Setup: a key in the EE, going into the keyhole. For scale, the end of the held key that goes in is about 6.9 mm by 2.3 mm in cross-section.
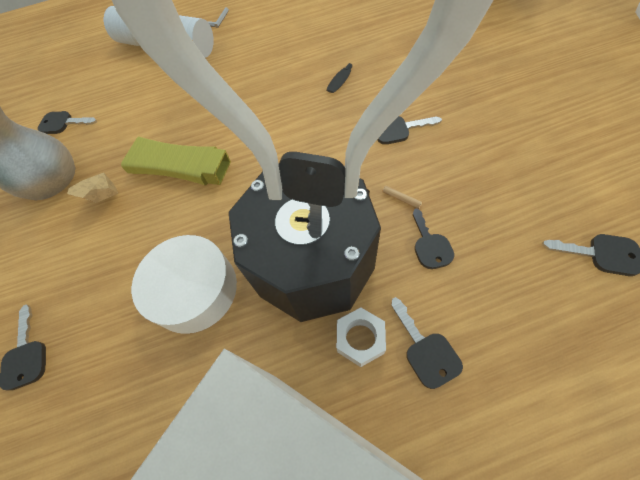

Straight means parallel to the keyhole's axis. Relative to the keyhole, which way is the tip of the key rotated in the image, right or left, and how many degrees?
Left, 4.8 degrees
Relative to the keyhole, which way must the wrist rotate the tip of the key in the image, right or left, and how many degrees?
Right, 4.8 degrees
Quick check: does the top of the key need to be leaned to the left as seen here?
Yes.
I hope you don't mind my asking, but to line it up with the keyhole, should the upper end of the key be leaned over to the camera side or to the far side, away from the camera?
Camera side
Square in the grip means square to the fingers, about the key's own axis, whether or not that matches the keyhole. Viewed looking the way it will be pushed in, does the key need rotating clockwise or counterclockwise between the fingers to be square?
counterclockwise
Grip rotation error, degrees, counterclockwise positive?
-14.3°
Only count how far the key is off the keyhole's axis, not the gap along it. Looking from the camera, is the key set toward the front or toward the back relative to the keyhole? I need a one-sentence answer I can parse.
It is set toward the front.
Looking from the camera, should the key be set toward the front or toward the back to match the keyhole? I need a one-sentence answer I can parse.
It should be set toward the back.
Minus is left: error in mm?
4.1 mm
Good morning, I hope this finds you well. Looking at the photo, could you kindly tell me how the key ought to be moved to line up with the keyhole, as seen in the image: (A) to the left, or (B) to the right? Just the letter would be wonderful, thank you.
A
